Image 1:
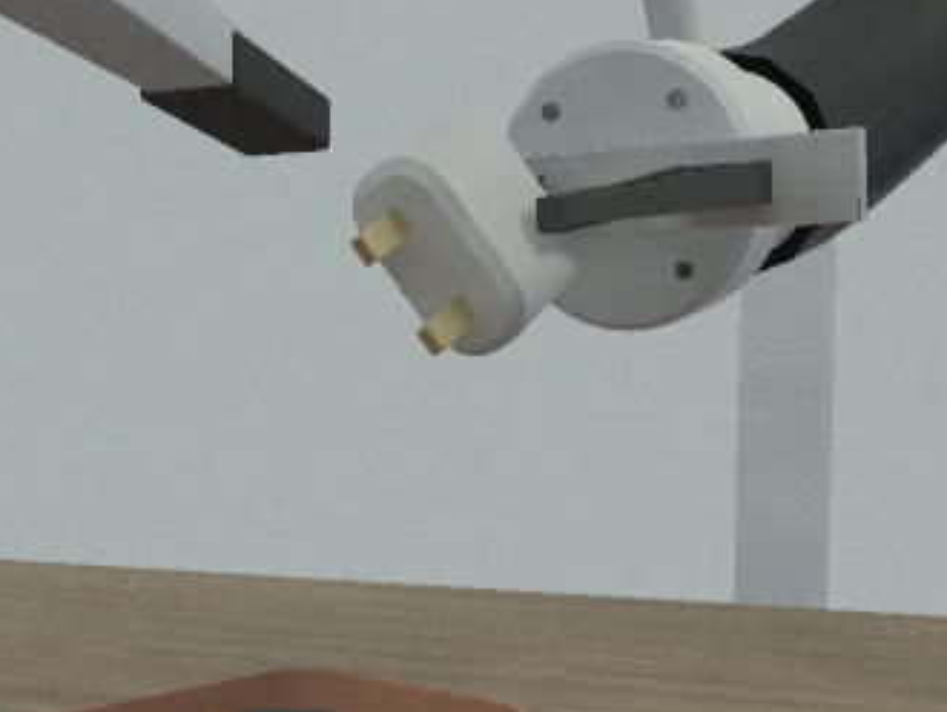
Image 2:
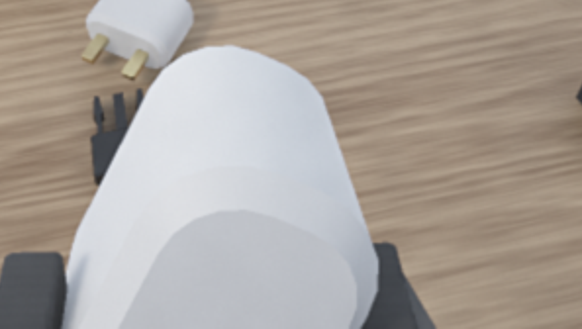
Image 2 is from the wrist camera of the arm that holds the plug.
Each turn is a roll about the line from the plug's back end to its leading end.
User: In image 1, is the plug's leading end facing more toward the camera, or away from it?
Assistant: toward
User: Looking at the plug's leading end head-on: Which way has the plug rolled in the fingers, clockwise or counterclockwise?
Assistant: counterclockwise
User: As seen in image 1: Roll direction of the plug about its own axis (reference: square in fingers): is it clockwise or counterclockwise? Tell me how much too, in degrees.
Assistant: 27 deg counterclockwise
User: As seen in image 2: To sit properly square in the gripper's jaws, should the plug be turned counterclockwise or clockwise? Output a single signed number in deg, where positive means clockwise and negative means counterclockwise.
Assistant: -27
